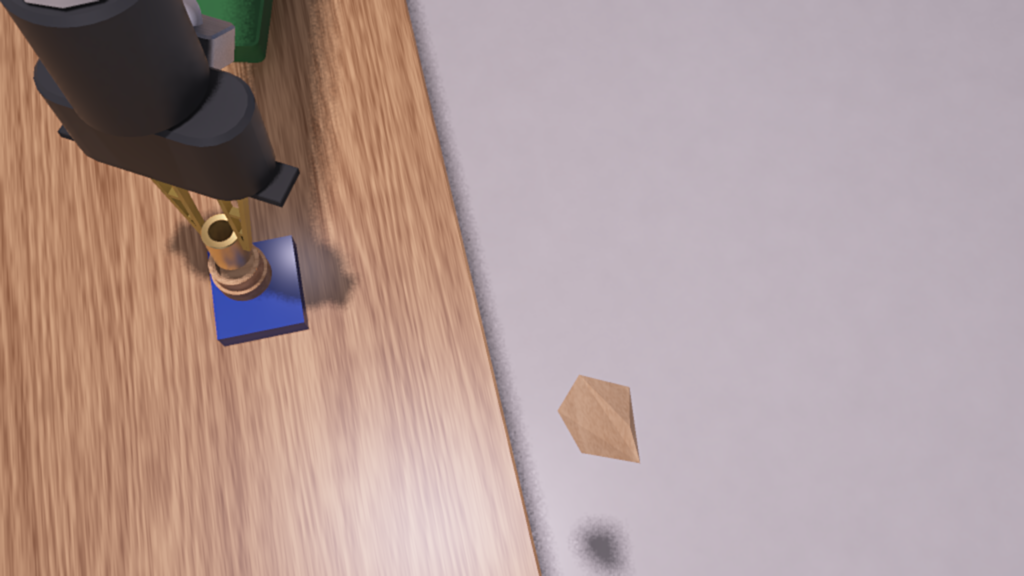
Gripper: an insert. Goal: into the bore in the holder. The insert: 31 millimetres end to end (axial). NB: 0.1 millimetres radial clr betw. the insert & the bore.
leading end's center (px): (232, 252)
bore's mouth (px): (233, 261)
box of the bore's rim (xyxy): [214, 243, 252, 278]
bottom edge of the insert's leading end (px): (230, 269)
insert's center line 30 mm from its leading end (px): (221, 231)
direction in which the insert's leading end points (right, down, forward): [-0.05, 0.41, 0.91]
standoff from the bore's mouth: 7.1 mm
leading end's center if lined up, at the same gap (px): (230, 257)
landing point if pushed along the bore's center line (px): (235, 256)
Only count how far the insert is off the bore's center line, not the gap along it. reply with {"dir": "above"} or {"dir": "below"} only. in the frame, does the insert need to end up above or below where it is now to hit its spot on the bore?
{"dir": "below"}
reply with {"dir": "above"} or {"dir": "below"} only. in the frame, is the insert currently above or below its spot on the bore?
{"dir": "above"}
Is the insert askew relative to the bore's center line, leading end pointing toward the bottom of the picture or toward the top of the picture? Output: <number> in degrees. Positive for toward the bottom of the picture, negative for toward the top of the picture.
4
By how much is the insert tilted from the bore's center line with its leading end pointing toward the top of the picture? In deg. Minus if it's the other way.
-4
